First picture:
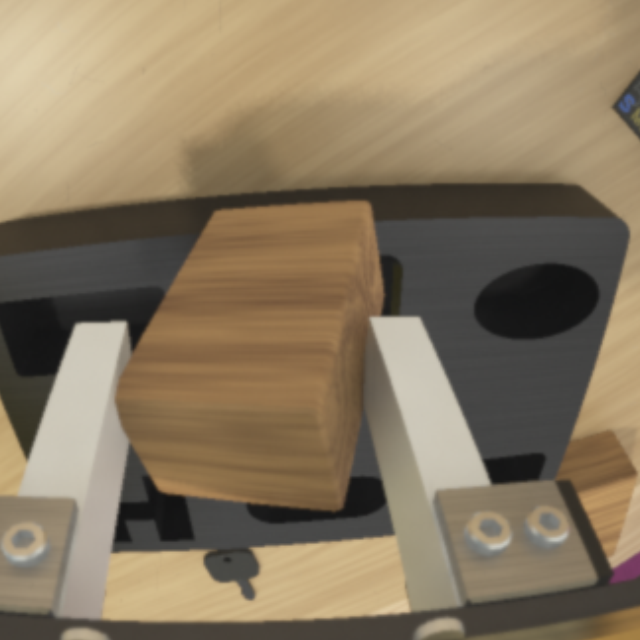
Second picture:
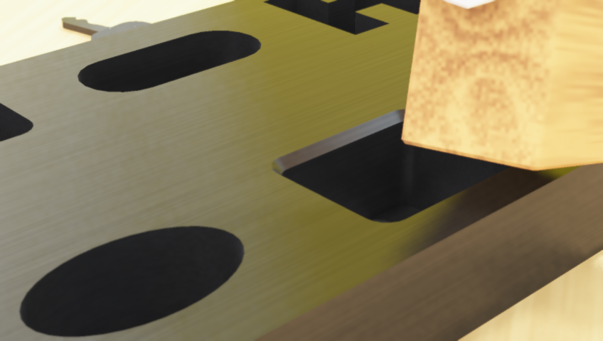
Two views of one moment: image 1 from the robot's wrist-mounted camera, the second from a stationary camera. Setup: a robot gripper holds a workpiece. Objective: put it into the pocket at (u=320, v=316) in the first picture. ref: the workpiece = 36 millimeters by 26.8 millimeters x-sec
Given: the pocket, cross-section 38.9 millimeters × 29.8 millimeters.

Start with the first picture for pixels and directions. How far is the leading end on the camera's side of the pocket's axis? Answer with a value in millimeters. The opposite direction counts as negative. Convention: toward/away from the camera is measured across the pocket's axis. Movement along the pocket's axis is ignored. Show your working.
The first picture: leading end at [300, 253], pocket at [320, 316]
The second picture: leading end at [510, 152], pocket at [398, 159]
Let g be the gap along the axis, d the offset away from the first picture's camera, and s the offset to the right in the first picture
s ≈ -1.2 mm
In the first picture it looks -15.0 mm out along the axis: 0.55 g + 0.83 d + 0.01 s = -15.0
In the second picture it looks 2.3 mm out along the axis: 0.89 g + 0.23 d - 0.38 s = 2.3
Solving: g = 8.1 mm, d = -23.4 mm
Answer: 23.4
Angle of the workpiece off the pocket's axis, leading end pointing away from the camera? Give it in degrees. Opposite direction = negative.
-5
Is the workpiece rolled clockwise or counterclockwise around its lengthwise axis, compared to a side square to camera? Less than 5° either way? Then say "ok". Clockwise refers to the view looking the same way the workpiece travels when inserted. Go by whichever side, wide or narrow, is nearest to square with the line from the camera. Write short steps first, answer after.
Across its leading end, its midline runs from [230, 256] to [375, 251]
Square to the camera, that would run from [229, 228] to [371, 279]
So it's rolled about 27° counterclockwise
Answer: Counterclockwise
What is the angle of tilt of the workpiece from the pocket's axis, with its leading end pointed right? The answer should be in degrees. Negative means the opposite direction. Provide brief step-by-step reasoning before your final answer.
Leading end at [300, 253]
50 mm back along its center line: [240, 421]
If it were straight, that would be at [330, 393]
The difference has a component of 97.1 px left
At about 6.0 px/mm, that's 97.1 / 6.0 = 16.2 mm
Its rear end leans asin(16.2 / 50) = 19° that way, so its leading end points right
Answer: 19
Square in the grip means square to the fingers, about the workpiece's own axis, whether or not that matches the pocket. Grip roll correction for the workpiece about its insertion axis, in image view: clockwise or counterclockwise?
clockwise
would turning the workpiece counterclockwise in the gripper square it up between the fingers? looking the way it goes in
no
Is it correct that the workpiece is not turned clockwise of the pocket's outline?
Yes
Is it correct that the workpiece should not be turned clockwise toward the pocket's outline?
No
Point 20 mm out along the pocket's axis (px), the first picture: [330, 362]
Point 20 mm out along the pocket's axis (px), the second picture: [402, 65]
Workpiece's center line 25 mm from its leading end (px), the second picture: [531, 16]
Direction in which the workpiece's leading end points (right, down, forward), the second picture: [-0.13, 0.98, 0.15]
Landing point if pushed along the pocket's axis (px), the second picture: [506, 191]
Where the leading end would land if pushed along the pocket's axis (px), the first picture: [297, 238]
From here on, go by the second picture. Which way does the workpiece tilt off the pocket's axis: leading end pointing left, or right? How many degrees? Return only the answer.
Left, 4°
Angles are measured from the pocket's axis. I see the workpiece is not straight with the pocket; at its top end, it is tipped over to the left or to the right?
It is tipped to the right.
